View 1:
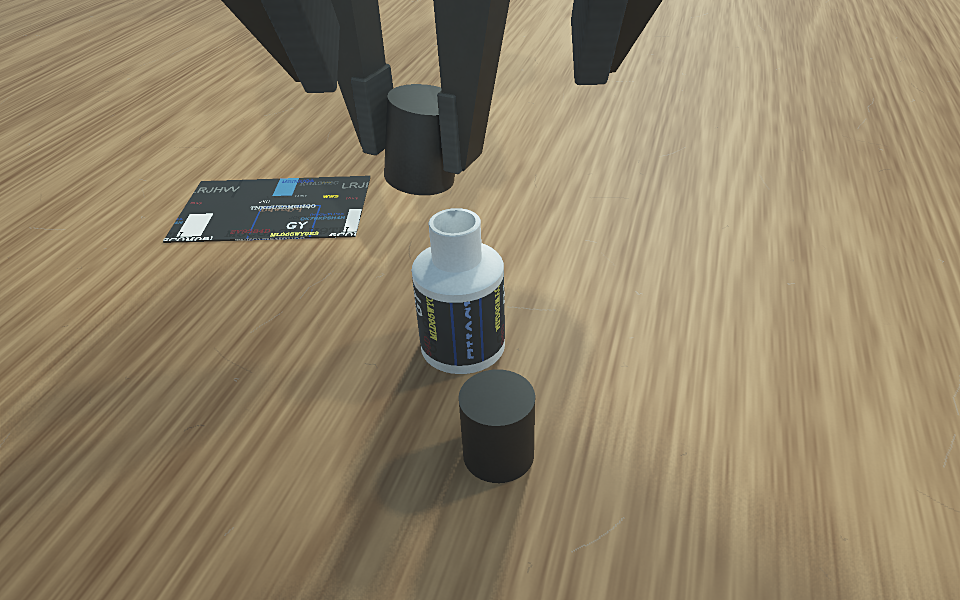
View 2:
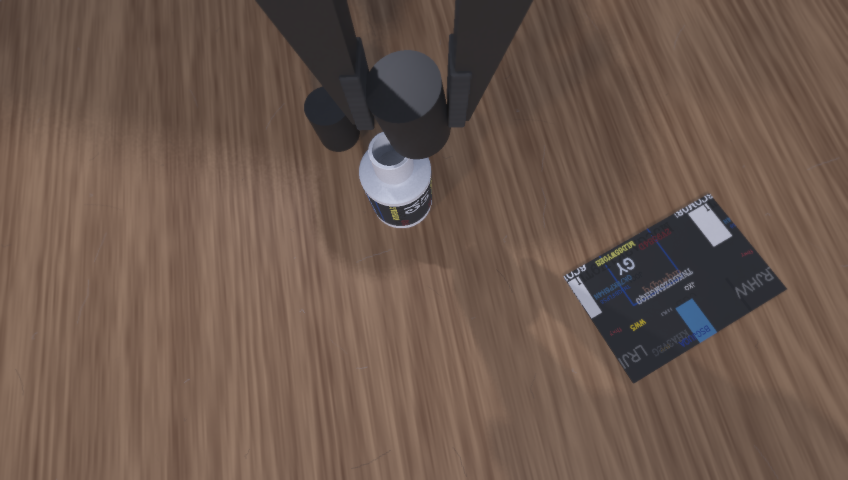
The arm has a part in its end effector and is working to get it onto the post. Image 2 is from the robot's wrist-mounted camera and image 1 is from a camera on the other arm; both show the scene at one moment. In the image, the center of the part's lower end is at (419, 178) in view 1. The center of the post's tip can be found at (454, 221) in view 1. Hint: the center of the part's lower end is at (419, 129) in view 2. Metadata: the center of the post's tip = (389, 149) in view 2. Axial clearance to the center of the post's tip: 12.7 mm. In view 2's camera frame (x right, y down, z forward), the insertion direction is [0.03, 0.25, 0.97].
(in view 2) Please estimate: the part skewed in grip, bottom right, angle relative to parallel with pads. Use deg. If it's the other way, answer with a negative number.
8
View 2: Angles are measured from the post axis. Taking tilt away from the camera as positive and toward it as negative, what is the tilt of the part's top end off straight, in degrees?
-4°
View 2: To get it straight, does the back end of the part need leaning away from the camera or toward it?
Away from the camera
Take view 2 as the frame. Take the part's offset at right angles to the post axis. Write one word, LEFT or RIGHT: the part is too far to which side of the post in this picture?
RIGHT
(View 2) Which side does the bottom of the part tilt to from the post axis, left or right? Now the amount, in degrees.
Right, 9°
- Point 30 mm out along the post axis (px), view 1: (448, 132)
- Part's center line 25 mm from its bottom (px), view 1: (425, 100)
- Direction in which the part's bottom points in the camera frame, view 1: [-0.13, 0.78, 0.62]
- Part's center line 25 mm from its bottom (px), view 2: (402, 86)
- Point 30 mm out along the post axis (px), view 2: (377, 98)
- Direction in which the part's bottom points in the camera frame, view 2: [0.17, 0.17, 0.97]
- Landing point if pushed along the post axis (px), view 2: (420, 148)
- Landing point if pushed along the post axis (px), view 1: (422, 213)
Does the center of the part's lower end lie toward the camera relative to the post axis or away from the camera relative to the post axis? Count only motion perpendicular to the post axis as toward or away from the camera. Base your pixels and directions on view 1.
Away
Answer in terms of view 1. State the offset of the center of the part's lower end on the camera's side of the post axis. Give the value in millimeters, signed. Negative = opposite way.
-6.2
